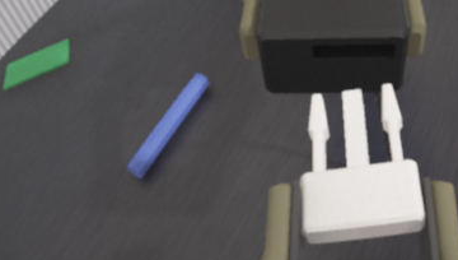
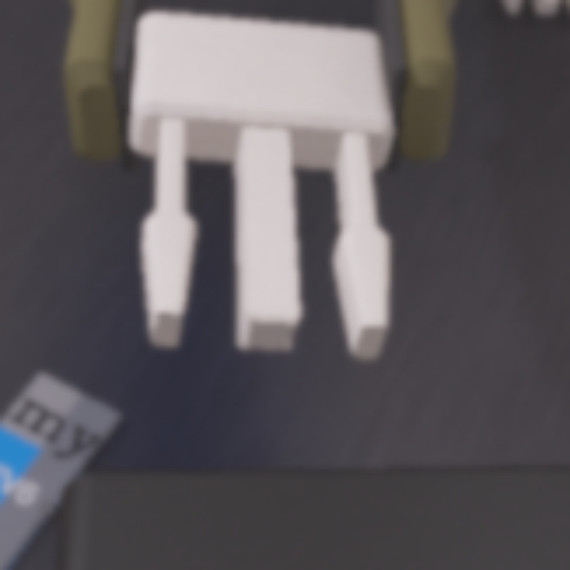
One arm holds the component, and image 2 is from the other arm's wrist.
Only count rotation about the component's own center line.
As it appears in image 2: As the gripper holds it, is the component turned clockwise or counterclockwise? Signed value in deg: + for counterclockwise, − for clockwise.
-9
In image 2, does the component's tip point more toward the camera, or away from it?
toward
